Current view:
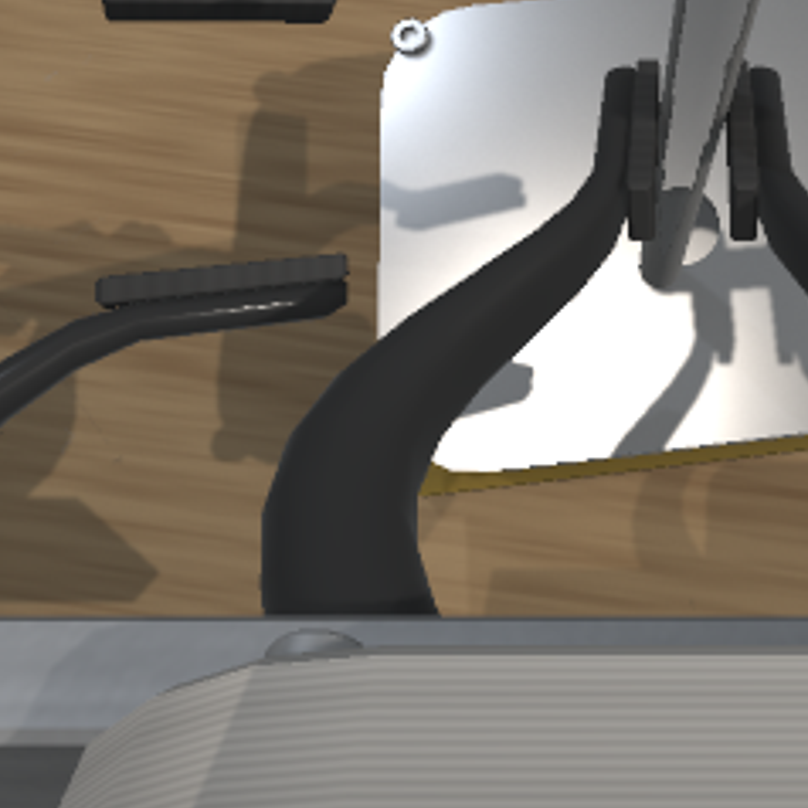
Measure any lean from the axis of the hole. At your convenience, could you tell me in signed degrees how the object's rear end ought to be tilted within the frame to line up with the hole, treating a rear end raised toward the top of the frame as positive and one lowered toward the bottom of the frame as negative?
-4°
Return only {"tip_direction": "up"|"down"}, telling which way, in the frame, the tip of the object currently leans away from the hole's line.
{"tip_direction": "down"}
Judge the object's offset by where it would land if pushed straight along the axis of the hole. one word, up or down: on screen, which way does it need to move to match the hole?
up
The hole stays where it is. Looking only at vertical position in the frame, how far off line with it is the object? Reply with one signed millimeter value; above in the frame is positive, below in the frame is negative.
-8.0 mm
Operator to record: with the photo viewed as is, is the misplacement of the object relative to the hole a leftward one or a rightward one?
Leftward
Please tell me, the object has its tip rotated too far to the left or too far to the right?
Too far to the left.
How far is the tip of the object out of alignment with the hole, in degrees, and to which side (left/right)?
5 degrees, left
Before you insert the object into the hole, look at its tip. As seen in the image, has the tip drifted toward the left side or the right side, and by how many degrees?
The left side, 5 degrees
